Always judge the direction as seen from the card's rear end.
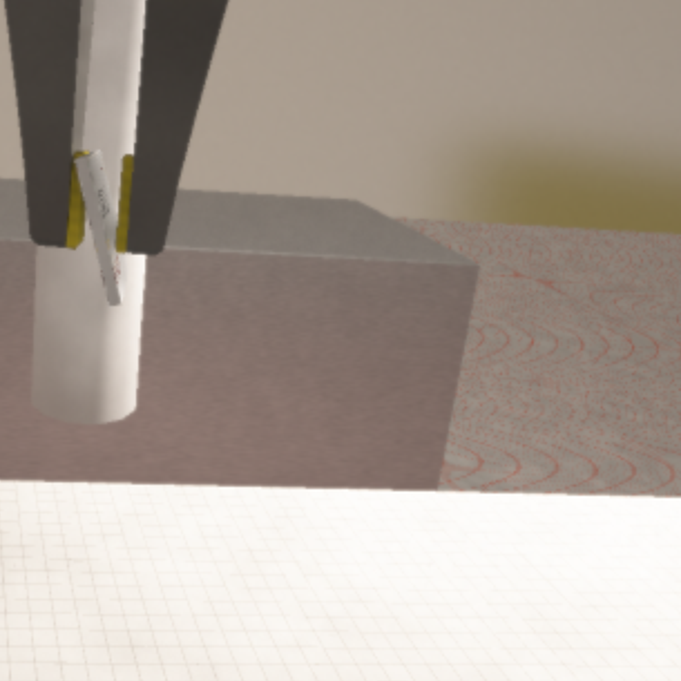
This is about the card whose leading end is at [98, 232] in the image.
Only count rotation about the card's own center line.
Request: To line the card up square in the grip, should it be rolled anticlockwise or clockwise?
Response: anticlockwise
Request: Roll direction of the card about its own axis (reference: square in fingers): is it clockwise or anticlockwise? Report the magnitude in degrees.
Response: clockwise, 17°
